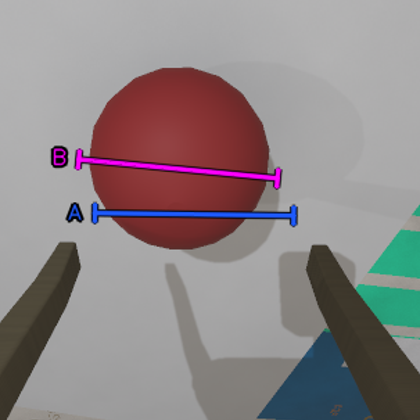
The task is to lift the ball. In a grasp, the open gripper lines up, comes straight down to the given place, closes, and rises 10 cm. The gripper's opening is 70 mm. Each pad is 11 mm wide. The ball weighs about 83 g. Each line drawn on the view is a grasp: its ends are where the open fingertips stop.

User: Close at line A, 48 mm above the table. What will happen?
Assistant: It slips out of the fingers as they lift.
